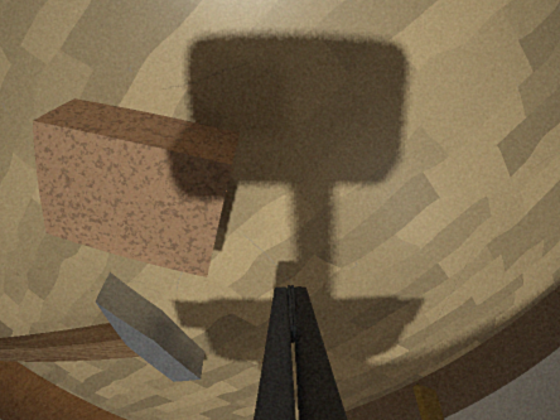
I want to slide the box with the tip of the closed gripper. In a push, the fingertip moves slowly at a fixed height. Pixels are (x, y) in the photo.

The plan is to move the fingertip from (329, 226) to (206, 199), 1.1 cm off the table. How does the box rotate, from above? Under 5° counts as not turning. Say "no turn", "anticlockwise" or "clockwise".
no turn
